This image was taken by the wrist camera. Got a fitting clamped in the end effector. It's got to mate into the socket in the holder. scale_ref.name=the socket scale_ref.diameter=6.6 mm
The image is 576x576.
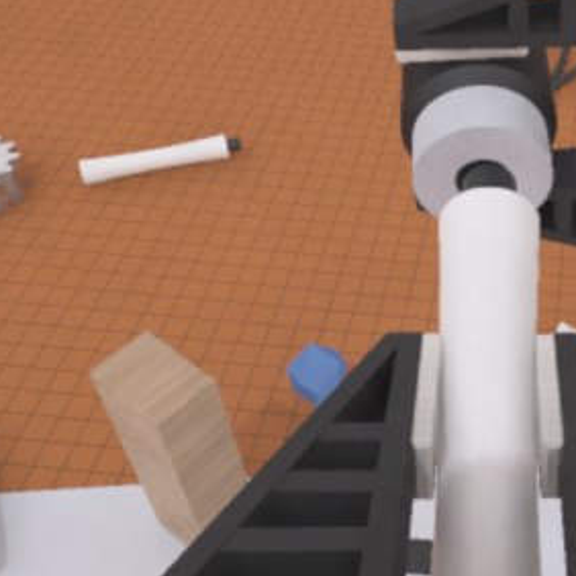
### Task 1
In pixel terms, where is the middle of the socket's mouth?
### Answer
(483, 180)

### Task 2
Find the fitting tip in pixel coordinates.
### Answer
(490, 183)

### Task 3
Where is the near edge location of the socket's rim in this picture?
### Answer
(481, 159)

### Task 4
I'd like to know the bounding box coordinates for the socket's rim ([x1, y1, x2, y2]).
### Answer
[455, 159, 511, 200]

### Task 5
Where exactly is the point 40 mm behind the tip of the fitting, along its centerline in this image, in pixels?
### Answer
(486, 529)

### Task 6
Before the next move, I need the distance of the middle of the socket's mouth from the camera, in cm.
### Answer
10.9 cm

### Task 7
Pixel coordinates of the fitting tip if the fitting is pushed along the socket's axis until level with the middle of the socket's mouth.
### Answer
(487, 150)

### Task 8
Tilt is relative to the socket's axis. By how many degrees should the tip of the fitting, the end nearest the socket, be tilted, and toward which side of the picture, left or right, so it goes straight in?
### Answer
3° to the left

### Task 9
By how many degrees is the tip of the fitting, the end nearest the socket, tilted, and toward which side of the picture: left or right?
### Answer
3° to the right

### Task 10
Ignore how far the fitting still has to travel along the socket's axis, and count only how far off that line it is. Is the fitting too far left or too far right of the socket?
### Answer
right

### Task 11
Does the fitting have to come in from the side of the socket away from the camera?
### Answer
No

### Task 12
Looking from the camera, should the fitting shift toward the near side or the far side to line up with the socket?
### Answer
Far side
